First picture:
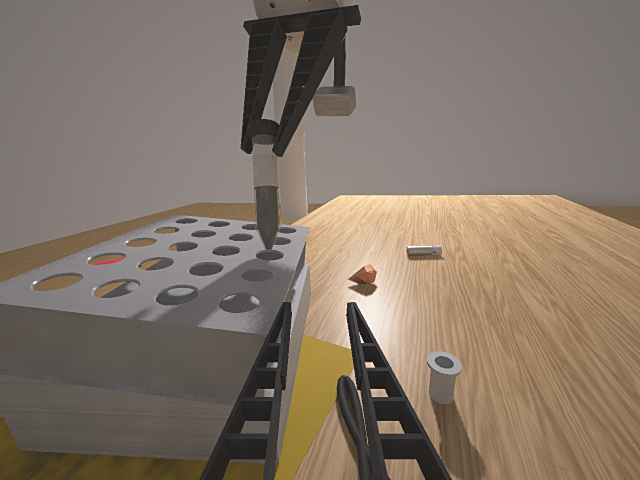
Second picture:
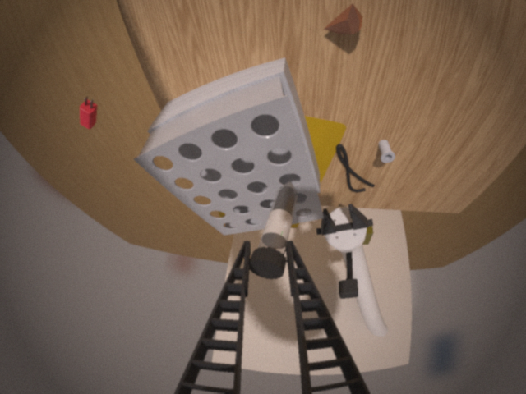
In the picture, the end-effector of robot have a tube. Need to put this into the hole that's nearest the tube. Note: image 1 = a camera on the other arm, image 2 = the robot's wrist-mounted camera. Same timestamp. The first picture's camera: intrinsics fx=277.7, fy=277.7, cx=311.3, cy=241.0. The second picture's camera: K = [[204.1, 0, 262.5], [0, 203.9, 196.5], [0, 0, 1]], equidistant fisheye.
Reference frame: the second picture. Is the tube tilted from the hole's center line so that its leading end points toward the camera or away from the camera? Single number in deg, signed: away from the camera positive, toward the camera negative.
18
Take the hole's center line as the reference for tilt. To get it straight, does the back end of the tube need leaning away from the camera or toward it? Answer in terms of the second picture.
Away from the camera
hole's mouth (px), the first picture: (269, 254)
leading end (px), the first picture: (268, 250)
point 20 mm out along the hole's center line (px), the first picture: (270, 230)
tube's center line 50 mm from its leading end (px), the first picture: (266, 188)
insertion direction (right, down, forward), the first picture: [-0.07, 0.94, 0.32]
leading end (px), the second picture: (289, 183)
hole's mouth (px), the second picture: (290, 180)
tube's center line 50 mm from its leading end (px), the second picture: (280, 218)
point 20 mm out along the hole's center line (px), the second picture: (291, 196)
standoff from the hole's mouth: 3.6 mm
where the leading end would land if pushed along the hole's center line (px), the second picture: (289, 181)
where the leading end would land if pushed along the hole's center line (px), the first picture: (268, 254)
